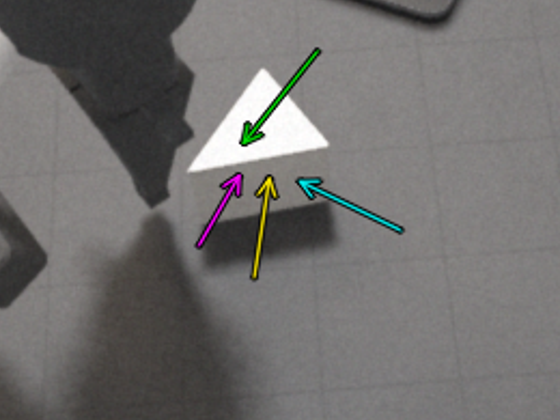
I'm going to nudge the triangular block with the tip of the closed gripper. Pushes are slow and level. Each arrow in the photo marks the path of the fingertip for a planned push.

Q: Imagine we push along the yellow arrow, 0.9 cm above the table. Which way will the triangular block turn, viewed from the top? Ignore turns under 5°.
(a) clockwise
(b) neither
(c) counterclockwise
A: b
